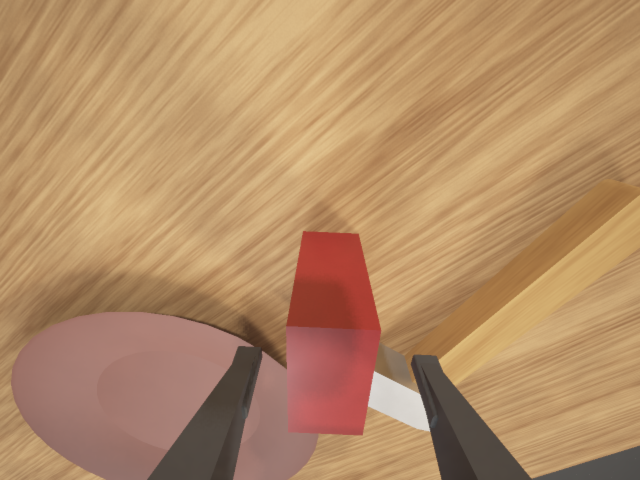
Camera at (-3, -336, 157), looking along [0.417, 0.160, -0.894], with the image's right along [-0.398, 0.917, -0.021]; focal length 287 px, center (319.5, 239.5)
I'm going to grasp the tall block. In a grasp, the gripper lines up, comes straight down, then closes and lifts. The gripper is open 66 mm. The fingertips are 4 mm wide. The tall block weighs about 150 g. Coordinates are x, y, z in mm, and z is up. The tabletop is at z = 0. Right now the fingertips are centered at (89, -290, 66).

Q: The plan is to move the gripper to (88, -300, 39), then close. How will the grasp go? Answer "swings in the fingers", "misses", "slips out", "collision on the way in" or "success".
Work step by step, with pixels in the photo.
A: Open fingertips: (256, 303) and (382, 309)
Their height above the table: 39 mm
Way in: clear.
The fingers overlap it by 41 mm from their tips.
Width at the pads: 33 mm
Once gripped, the pads press on it head-on.
Weight: about 150 g
Center of mass: (328, 318), 7 mm horizontally from the middle of where it's gripped
The pads can hold that.
Answer: success

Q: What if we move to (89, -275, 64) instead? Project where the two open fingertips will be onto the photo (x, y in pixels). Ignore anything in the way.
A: (295, 357) and (438, 364)

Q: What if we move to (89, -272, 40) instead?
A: (304, 322) and (427, 328)

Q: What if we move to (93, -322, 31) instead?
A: (219, 286) and (340, 292)

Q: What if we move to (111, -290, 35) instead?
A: (261, 332) and (377, 338)

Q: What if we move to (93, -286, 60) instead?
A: (271, 348) and (411, 354)

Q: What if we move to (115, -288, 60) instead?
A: (253, 376) and (384, 382)

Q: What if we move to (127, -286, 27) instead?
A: (262, 344) and (368, 349)
